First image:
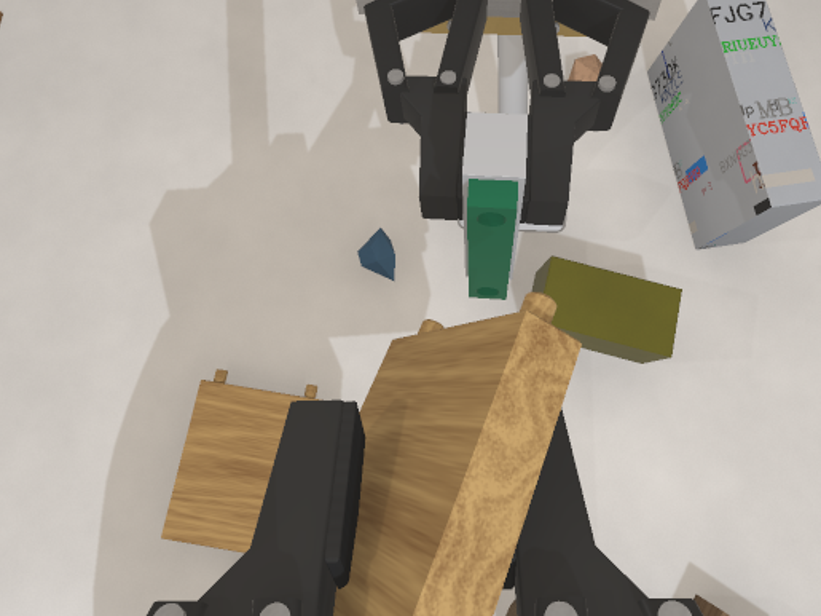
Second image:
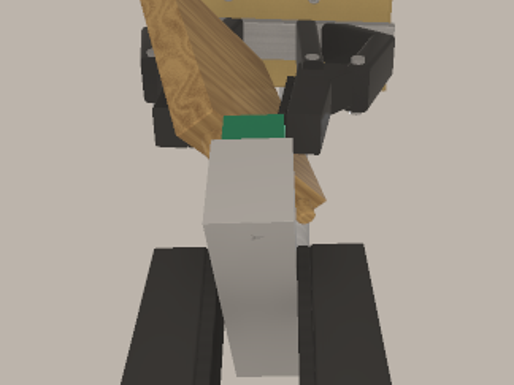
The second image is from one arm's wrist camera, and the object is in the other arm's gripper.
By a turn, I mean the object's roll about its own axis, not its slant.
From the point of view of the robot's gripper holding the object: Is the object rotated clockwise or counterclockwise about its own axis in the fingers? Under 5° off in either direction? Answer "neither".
clockwise
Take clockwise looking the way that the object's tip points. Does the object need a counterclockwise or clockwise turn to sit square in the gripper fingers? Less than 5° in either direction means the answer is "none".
counterclockwise
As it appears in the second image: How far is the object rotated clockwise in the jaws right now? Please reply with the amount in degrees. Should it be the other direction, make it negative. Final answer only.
-30.6
